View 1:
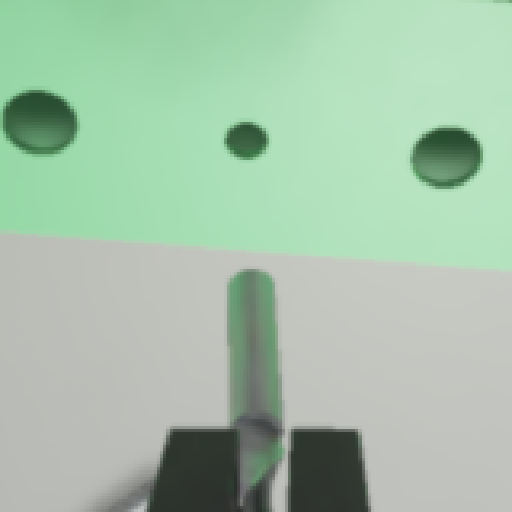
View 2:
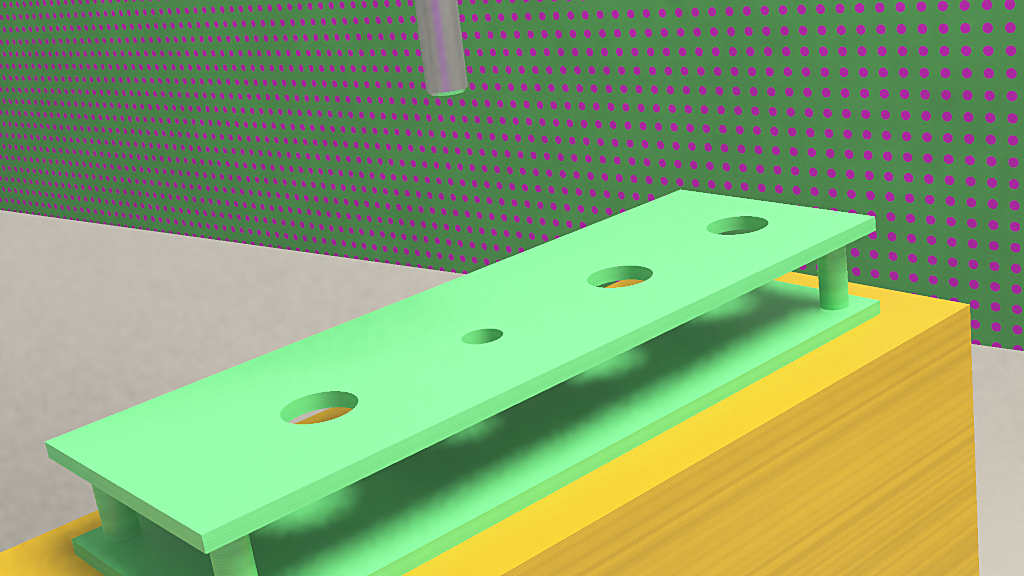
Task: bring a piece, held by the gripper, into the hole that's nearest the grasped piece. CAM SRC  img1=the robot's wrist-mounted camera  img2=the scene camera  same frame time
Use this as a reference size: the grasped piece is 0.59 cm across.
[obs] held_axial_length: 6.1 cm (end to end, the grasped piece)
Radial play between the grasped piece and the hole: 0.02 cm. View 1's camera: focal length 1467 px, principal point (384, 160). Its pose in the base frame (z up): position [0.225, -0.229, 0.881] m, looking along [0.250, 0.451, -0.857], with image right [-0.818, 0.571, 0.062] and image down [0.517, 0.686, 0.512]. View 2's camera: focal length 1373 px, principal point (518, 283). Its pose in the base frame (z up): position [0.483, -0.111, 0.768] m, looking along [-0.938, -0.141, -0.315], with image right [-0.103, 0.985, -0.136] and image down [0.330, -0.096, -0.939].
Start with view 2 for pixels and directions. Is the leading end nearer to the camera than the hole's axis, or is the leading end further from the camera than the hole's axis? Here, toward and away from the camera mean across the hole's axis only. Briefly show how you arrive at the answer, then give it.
View 2: leading end at (447, 92), hole at (482, 336)
View 1: leading end at (251, 285), hole at (246, 140)
Let g be the gap along the axis, d the offset away from view 2's camera, and s the offset to the right in view 2
s ≈ 0.5 mm
In view 2 it looks 35.0 mm out along the axis: 0.94 g + 0.35 d = 35.0
In view 1 it looks 17.8 mm out along the axis: 0.5 g - 0.66 d + 0.56 s = 17.8
Solving: g = 36.8 mm, d = 1.3 mm
Final answer: further
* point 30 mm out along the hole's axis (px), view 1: (242, 258)
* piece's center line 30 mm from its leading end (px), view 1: (257, 450)
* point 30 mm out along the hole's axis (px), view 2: (451, 141)
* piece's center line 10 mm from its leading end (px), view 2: (438, 22)
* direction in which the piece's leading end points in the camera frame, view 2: [0.11, 0.95, 0.29]
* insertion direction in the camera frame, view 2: [0.14, 0.94, 0.32]
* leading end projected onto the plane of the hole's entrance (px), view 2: (484, 332)
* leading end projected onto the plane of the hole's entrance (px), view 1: (255, 136)
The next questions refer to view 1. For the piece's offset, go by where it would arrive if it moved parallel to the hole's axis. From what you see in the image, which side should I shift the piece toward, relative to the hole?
The left
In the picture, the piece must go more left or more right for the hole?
More left
